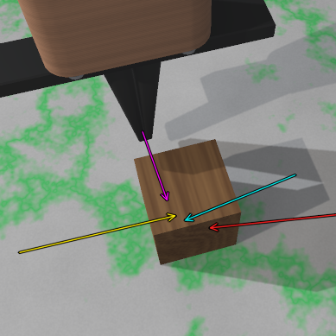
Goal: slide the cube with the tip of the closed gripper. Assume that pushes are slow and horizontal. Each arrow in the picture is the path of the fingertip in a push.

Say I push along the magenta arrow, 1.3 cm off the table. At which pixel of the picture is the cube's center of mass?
[187, 203]

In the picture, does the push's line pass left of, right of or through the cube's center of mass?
Left of it

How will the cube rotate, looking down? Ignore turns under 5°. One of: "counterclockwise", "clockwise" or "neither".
counterclockwise
